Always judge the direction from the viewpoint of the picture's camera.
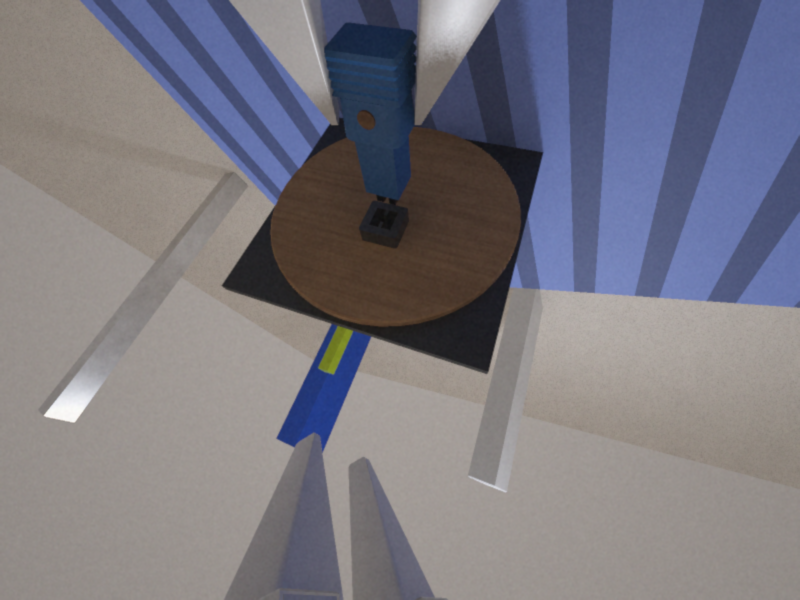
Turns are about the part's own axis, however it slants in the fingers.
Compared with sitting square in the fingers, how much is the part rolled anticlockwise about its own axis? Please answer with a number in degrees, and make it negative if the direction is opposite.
-22
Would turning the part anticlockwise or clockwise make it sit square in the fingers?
Anticlockwise
